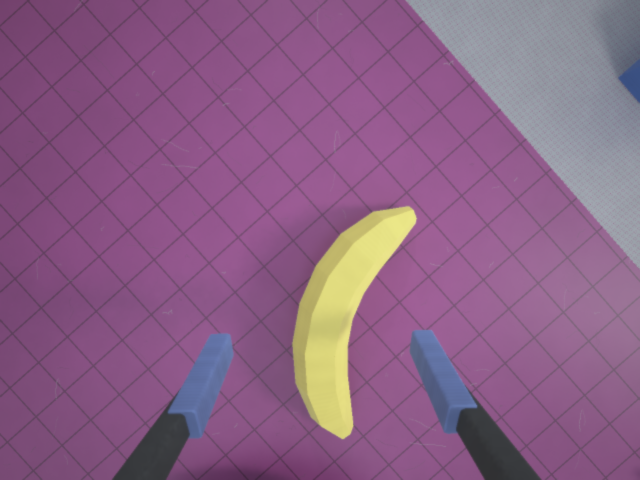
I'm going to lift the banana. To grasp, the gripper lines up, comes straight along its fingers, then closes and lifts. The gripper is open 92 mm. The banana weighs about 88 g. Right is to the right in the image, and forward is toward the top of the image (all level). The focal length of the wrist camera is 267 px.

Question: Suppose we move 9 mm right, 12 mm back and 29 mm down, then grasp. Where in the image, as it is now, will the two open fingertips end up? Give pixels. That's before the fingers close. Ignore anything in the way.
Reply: (262, 344) and (409, 341)

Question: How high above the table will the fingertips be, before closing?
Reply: 12 mm

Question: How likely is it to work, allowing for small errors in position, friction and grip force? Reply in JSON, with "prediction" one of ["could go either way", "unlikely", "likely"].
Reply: {"prediction": "likely"}

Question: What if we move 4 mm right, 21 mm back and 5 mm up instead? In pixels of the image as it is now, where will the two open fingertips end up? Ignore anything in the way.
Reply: (238, 390) and (422, 387)
